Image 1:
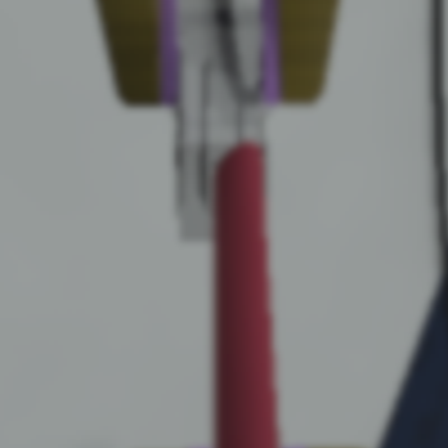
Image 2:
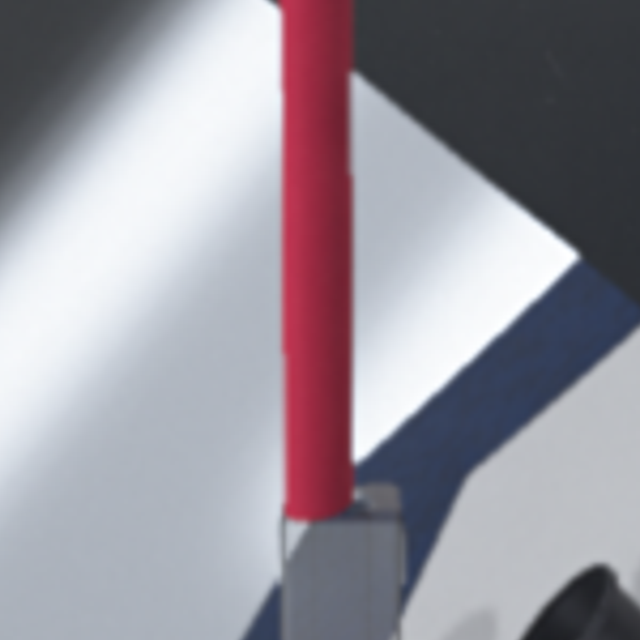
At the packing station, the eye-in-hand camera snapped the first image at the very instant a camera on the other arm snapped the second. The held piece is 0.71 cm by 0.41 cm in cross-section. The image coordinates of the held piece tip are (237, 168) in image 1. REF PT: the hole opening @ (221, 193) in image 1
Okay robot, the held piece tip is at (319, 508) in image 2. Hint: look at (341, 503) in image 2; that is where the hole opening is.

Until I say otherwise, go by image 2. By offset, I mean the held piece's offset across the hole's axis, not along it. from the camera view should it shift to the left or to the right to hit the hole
to the right

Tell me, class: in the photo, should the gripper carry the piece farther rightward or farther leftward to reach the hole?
It should carry it farther rightward.

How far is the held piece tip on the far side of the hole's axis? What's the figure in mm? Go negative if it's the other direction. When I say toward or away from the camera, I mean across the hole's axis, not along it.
-3.2

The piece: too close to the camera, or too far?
Too close

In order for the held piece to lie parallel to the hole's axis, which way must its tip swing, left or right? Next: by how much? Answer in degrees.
0.2° left

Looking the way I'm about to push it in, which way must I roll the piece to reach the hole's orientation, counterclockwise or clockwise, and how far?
Counterclockwise, 30.9°.

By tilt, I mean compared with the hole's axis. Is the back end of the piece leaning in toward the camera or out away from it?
toward

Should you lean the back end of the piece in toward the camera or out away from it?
away
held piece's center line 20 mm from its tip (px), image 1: (240, 278)
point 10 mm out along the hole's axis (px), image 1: (222, 253)
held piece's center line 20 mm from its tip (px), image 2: (317, 243)
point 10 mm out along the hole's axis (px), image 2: (341, 374)
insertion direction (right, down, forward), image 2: [0.00, 1.00, -0.07]
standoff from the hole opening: 0.4 mm
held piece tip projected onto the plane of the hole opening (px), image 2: (319, 514)
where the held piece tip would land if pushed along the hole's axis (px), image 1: (237, 166)

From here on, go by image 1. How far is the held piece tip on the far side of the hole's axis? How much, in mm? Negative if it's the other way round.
-3.3
